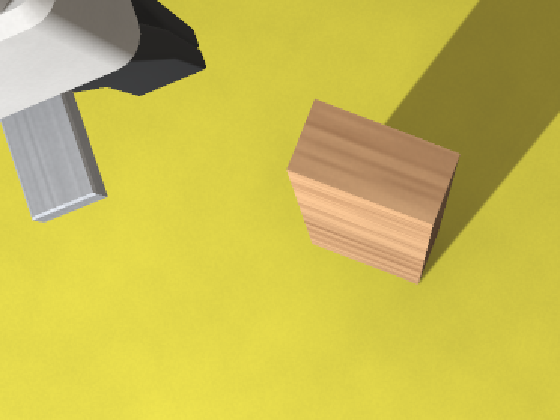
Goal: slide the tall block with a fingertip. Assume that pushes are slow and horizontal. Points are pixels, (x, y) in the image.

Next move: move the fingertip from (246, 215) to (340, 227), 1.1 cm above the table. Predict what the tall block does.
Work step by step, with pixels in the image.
In the image, it goes mostly right.
The center of mass is at (374, 205). Projected to the push's height, it's at (375, 233).
The push's line passes through the center of mass.
Pushing right, through the center of mass, slides it with almost no turn.
Answer: It slides along with almost no turn.
